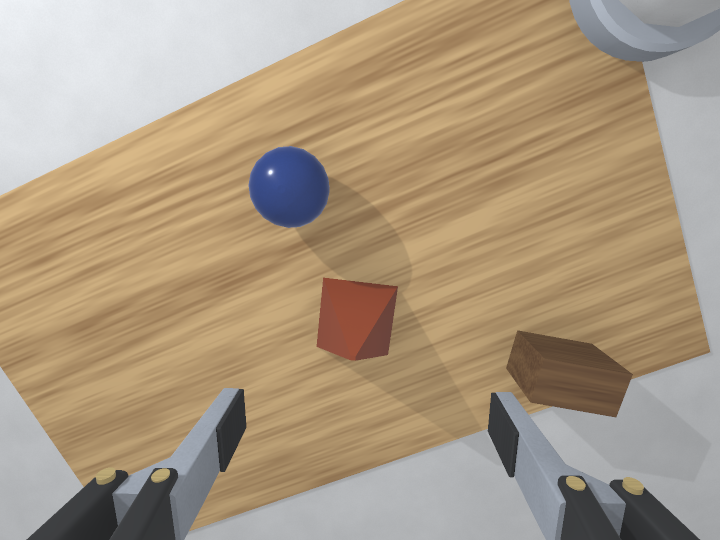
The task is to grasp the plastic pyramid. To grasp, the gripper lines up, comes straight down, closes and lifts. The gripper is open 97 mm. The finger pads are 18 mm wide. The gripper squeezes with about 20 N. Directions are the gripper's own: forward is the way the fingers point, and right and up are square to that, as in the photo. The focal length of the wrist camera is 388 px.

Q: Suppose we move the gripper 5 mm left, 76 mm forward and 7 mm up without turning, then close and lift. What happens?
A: It's held firmly, and lifts cleanly.

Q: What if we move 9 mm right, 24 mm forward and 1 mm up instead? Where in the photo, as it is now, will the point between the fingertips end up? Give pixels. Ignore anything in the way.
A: (385, 378)

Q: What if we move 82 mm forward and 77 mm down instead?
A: (366, 440)

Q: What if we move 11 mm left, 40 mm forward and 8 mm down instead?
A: (345, 378)

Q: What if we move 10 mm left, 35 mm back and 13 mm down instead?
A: (335, 510)

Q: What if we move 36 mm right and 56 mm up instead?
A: (466, 273)

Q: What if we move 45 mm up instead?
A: (367, 301)

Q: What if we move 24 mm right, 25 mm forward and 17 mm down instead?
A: (417, 412)

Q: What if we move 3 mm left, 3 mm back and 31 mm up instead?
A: (360, 341)
